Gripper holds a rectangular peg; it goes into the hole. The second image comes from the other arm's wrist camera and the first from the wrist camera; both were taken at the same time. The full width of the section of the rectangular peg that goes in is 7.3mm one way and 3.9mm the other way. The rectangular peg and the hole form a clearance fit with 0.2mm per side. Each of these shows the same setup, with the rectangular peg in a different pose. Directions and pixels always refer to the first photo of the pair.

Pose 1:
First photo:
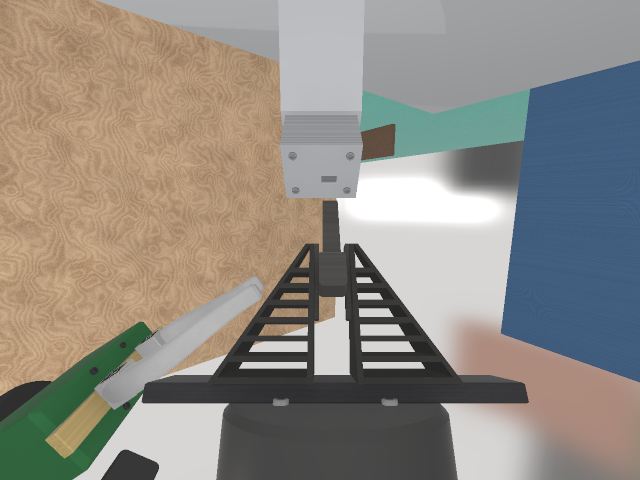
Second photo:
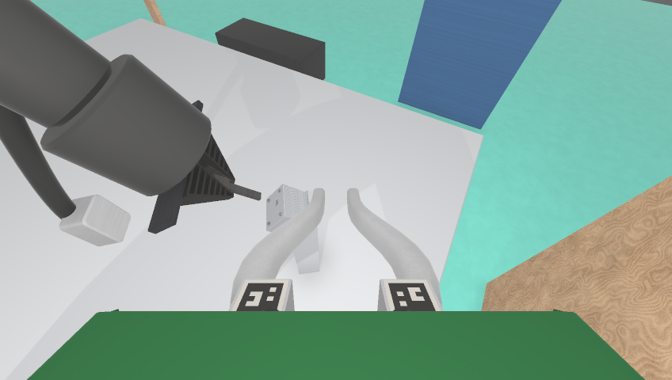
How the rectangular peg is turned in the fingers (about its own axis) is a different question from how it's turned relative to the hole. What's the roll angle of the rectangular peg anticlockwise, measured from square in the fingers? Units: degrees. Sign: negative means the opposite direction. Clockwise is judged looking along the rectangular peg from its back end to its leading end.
0
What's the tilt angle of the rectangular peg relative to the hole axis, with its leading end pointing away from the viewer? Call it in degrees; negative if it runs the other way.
0
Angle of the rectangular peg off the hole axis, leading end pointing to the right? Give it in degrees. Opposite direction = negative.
0
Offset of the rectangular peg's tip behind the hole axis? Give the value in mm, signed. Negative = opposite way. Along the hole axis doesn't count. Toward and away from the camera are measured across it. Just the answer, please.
0.0
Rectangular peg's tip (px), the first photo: (329, 203)
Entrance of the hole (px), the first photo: (329, 179)
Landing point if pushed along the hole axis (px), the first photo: (329, 179)

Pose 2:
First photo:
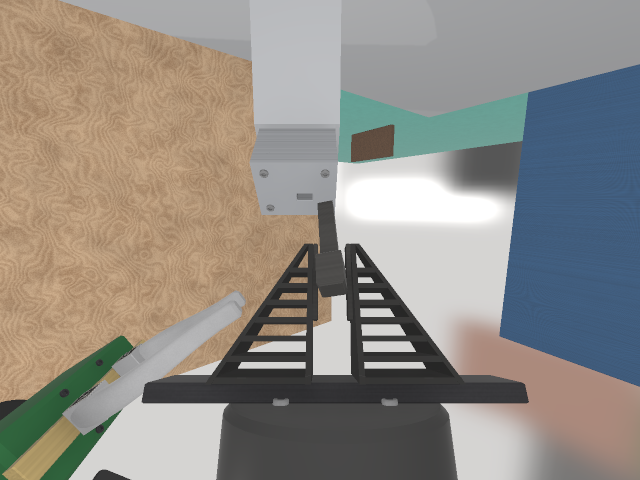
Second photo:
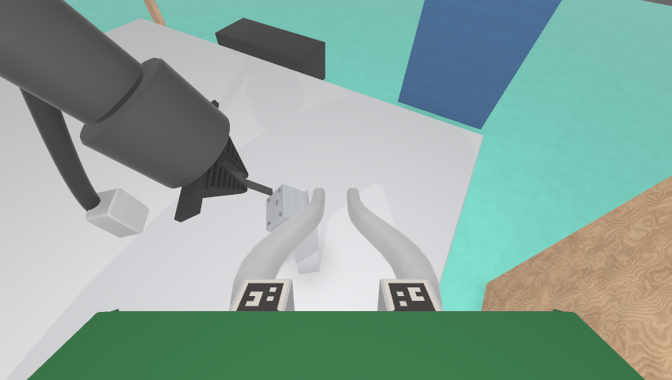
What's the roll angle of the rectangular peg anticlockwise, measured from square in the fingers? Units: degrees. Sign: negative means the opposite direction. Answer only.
+12
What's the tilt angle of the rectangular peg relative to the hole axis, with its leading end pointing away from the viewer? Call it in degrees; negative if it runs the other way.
+1
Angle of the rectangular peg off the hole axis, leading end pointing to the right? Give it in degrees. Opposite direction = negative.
-2
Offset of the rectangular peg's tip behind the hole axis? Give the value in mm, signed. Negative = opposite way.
-0.4
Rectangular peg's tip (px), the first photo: (325, 204)
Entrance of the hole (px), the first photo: (304, 197)
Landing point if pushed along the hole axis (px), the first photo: (325, 197)

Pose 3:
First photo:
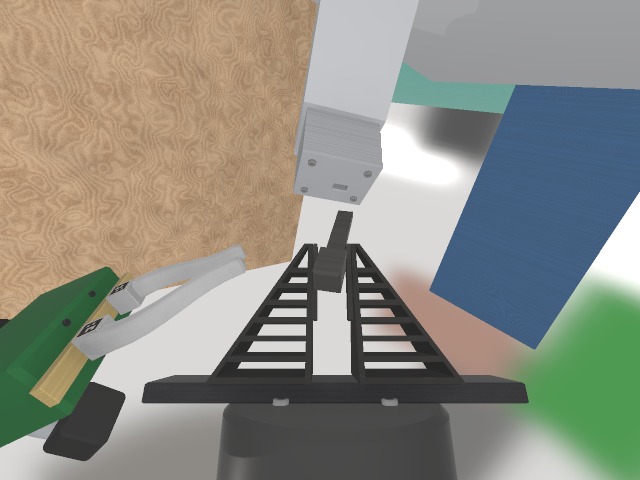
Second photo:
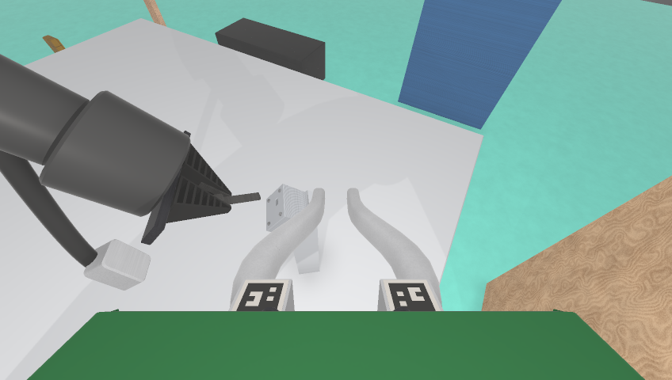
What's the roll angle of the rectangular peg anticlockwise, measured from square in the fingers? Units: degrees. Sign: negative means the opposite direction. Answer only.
+2
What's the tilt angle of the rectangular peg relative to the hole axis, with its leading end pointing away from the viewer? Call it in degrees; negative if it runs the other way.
+26
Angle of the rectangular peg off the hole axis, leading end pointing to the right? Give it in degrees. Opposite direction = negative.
+8
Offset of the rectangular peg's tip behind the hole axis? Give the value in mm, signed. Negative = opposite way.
-1.5
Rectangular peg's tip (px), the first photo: (345, 214)
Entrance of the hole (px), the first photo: (339, 187)
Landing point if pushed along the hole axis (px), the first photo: (345, 185)

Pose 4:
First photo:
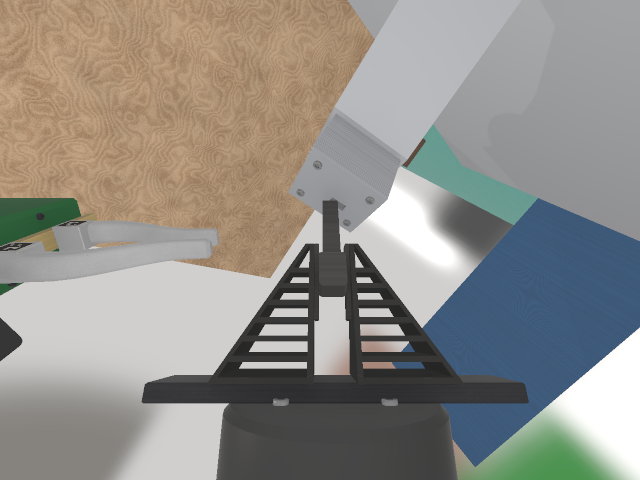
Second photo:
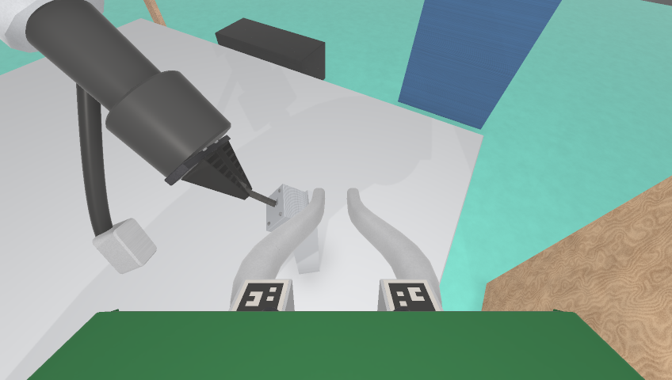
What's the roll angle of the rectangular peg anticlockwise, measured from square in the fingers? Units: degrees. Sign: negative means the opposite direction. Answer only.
0
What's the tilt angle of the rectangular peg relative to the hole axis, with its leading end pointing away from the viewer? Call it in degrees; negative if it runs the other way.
+9
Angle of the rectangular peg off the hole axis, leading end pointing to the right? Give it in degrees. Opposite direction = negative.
-19
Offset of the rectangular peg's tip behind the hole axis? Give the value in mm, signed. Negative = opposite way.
-0.3
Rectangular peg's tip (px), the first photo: (329, 203)
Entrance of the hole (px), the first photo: (337, 204)
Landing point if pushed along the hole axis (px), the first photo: (330, 201)

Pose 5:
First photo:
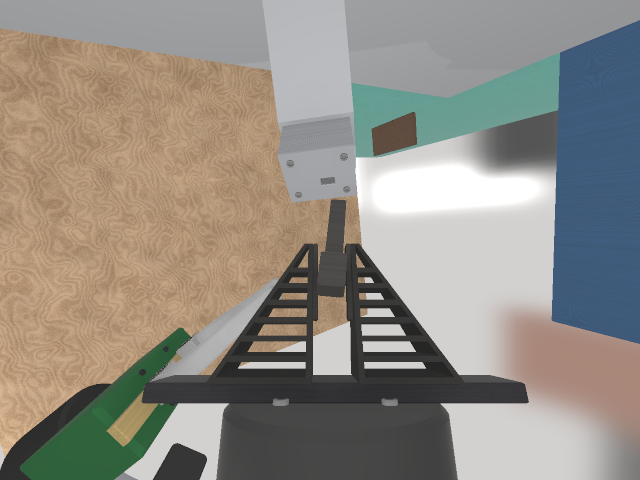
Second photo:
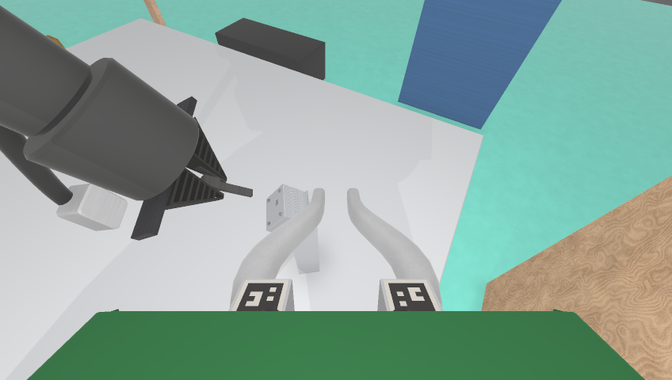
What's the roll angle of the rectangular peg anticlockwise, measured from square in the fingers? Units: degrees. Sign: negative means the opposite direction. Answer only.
0
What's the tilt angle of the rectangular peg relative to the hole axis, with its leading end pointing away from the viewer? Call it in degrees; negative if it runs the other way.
-1
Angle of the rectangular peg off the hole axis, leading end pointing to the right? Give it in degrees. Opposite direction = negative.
+6
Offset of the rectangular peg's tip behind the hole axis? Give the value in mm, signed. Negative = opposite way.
-5.7
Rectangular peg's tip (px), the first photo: (338, 202)
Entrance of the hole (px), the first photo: (327, 181)
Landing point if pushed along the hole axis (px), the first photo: (336, 172)
